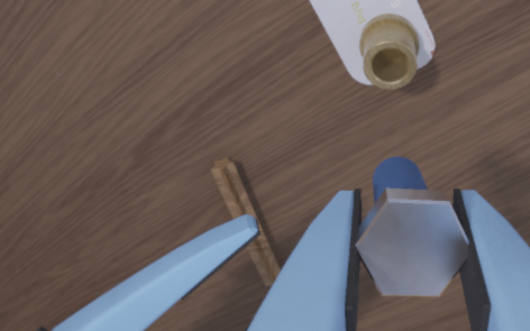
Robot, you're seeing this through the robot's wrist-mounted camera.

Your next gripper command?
Tilt the held object's tail end 3° left and 22° away from the camera, pivoting on its tip. Shift the held object 1 mm left and 6 mm away from the camera. Then guide it straight in.
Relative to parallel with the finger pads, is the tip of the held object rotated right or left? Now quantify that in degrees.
left, 2°
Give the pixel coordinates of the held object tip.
(397, 180)
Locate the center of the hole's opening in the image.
(390, 66)
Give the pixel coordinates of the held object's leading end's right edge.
(421, 179)
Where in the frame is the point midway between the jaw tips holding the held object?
(407, 209)
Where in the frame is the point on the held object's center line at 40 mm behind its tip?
(411, 239)
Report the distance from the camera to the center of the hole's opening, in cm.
21.1 cm
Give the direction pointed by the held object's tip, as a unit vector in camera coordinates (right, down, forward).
[-0.04, -0.24, 0.97]
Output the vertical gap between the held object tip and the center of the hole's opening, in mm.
80 mm
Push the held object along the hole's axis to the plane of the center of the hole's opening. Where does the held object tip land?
(391, 51)
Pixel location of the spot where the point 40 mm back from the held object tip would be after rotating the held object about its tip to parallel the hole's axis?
(402, 302)
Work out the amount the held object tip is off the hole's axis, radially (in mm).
6 mm
